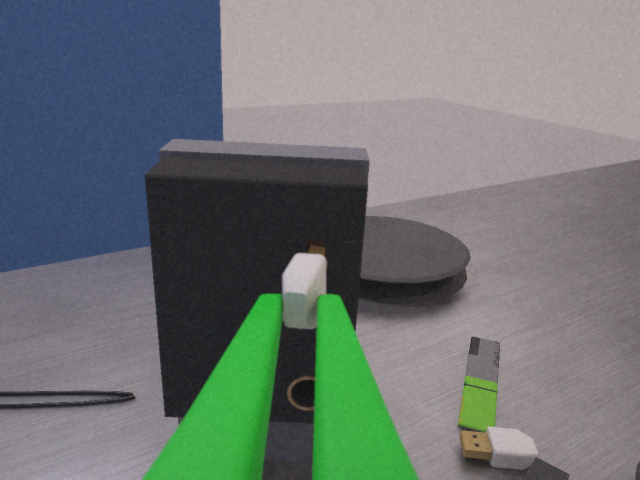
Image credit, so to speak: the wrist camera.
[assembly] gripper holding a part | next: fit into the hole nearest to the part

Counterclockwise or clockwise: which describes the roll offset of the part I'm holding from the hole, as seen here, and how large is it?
Counterclockwise, 2.5°.

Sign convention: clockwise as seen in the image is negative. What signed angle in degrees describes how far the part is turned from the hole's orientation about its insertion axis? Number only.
2.5

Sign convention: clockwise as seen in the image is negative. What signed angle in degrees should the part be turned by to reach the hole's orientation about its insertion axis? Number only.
-2.5

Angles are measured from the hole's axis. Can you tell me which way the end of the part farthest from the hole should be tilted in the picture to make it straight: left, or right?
Right

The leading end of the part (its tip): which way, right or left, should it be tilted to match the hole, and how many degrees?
Left, 10.1°

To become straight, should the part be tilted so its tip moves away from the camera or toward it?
It should be tilted so its tip moves toward the camera.

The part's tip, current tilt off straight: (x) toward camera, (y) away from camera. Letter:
y

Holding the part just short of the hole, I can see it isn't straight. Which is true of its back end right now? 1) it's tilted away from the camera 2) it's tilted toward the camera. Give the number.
2

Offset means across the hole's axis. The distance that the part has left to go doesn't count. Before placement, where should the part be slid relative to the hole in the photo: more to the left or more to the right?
It should be slid more to the left.

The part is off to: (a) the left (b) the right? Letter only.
b

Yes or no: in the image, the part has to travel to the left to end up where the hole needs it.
Yes
